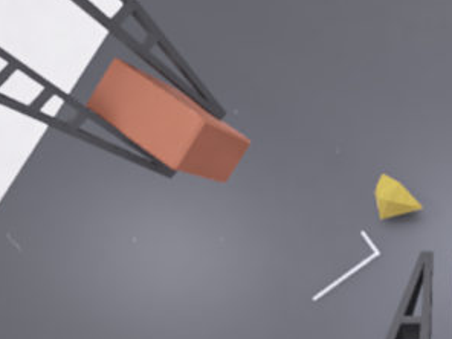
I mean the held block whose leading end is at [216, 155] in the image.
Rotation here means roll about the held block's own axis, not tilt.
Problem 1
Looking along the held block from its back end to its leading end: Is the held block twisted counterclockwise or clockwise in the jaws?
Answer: Clockwise

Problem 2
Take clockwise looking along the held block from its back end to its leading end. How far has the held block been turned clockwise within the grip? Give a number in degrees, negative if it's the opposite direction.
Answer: 13
